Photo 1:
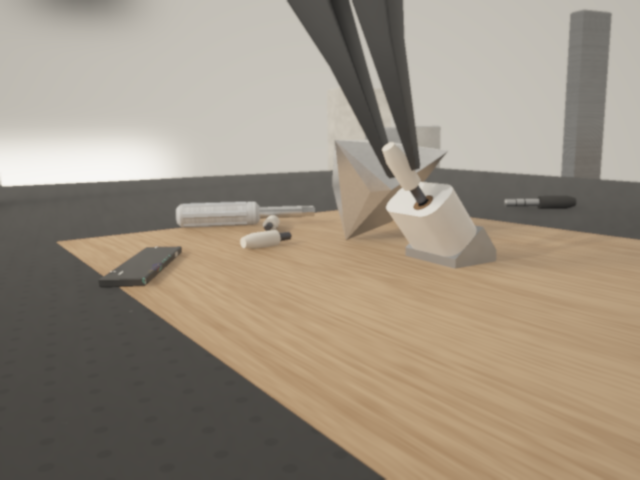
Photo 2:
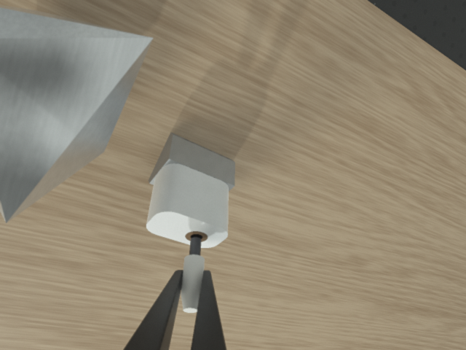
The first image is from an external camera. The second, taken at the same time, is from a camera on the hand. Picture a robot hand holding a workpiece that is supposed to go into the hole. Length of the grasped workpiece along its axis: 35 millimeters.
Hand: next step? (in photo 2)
It's lined up and straight, so guide it straight in.
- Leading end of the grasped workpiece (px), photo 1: (422, 200)
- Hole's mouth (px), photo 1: (423, 202)
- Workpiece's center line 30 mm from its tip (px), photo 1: (393, 154)
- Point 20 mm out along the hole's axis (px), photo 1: (404, 172)
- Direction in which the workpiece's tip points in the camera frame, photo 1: [0.54, 0.71, 0.45]
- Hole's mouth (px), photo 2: (196, 236)
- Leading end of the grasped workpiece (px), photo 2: (196, 238)
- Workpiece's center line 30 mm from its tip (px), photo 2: (191, 298)
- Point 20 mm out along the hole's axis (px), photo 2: (193, 275)
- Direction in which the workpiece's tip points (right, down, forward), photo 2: [0.00, -0.78, 0.63]
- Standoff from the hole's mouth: 1.1 mm
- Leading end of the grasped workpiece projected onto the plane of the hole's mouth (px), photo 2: (196, 236)
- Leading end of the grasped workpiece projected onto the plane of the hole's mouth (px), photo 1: (423, 202)

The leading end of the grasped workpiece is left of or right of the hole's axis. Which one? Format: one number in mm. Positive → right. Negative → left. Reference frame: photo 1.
0.0
